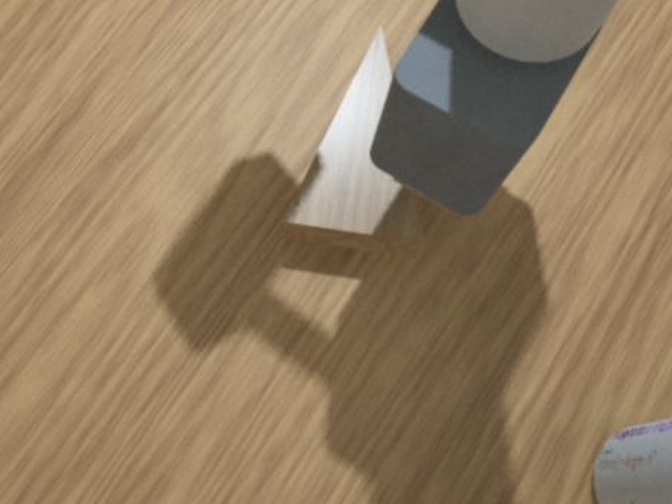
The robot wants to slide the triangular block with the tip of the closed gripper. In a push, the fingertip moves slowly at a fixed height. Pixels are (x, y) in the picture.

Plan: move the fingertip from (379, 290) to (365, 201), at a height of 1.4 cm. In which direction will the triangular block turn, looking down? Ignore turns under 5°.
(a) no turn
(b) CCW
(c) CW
a
